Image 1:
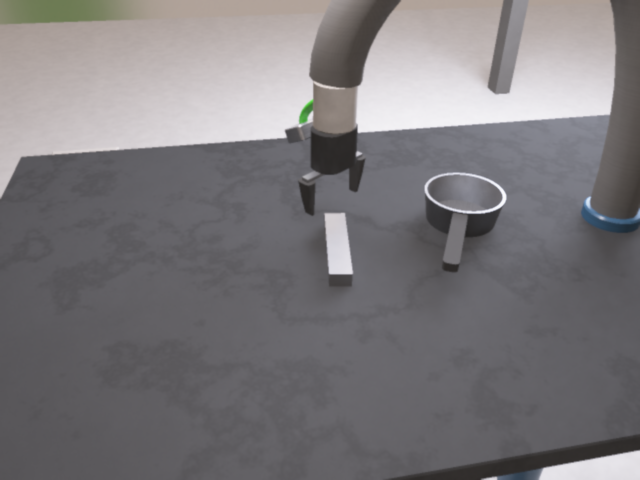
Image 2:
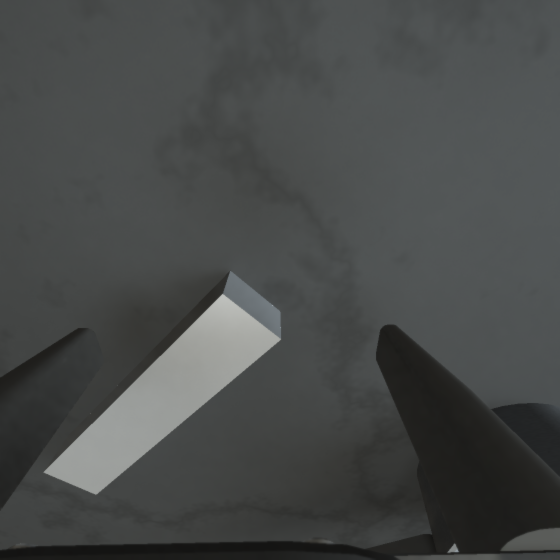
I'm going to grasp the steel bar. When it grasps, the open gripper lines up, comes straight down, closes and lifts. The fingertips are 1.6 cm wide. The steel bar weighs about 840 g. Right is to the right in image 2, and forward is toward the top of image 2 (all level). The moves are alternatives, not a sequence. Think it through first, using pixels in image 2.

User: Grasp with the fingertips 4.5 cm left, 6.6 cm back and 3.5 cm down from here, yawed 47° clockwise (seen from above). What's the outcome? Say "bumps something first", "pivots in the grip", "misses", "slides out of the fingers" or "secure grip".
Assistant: Open fingertips: (93, 351) and (235, 441)
Their height above the table: 0.7 cm
Way in: clear.
The fingers overlap it by 1.5 cm from their tips.
Width at the pads: 3.1 cm
Once gripped, the pads press on it head-on.
Weight: about 840 g
Center of mass: (154, 396), 0.1 cm horizontally from the middle of where it's gripped
The pads can hold that.
Answer: secure grip

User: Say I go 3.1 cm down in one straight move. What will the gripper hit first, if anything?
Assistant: Path of the gripper's tip: (239, 344) to (247, 298)
Height above the table: 4.3 cm to 1.2 cm
Nothing is in the way.
Answer: Nothing

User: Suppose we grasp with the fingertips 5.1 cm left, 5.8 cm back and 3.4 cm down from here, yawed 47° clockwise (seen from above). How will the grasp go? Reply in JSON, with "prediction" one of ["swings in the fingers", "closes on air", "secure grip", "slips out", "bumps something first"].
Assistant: Open fingertips: (72, 341) and (222, 435)
Their height above the table: 0.9 cm
Way in: clear.
The fingers overlap it by 1.3 cm from their tips.
Width at the pads: 3.1 cm
Once gripped, the pads press on it head-on.
Weight: about 840 g
Center of mass: (154, 396), 0.1 cm horizontally from the middle of where it's gripped
The pads can hold that.
Answer: {"prediction": "secure grip"}
